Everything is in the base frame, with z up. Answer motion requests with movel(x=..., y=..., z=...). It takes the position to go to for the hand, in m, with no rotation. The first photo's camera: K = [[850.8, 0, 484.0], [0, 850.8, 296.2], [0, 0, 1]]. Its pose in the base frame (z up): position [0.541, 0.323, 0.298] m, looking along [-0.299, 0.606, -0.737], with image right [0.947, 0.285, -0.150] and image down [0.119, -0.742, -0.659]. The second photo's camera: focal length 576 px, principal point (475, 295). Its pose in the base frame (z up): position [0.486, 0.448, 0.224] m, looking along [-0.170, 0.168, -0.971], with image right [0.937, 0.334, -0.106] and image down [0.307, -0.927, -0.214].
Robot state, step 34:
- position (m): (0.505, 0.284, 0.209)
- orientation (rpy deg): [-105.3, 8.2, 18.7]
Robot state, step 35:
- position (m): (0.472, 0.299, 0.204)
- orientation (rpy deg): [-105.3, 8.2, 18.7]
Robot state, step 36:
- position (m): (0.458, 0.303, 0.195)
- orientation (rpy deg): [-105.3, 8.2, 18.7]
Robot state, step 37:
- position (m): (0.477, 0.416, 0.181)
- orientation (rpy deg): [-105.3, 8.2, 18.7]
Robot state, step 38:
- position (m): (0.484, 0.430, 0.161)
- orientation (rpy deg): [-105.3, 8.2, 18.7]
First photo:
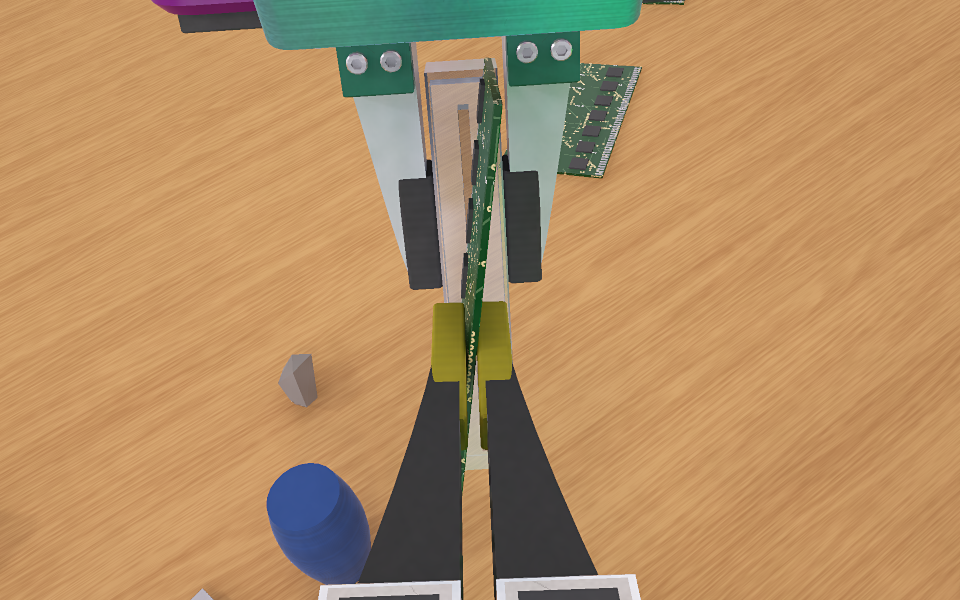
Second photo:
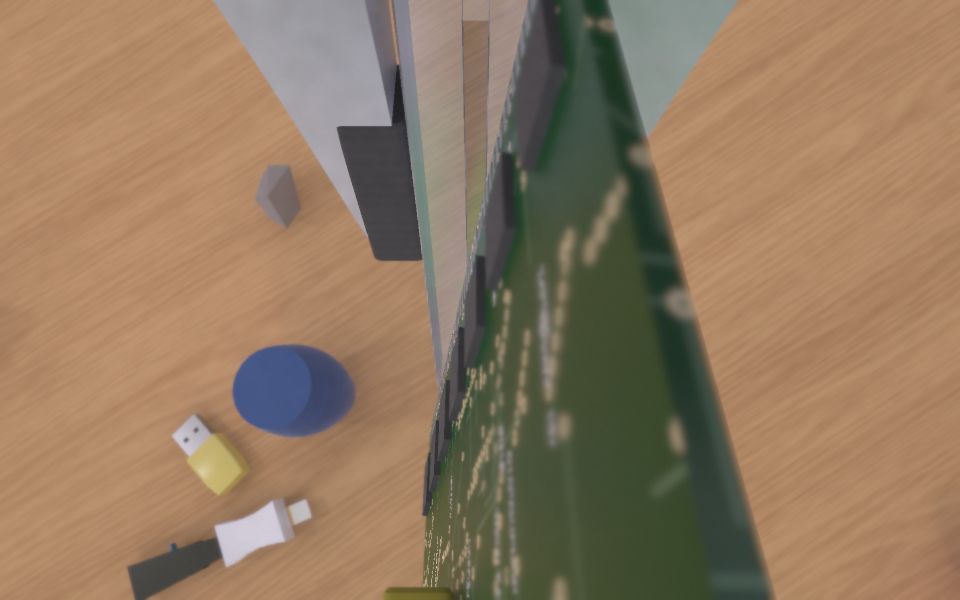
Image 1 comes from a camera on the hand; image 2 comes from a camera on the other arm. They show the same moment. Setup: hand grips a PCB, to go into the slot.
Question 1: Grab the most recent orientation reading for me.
[-105.3, 8.2, 18.7]

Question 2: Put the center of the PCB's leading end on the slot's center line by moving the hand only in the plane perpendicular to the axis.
movel(x=0.486, y=0.425, z=0.148)

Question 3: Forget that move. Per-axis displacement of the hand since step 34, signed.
(-0.021, 0.146, -0.048)
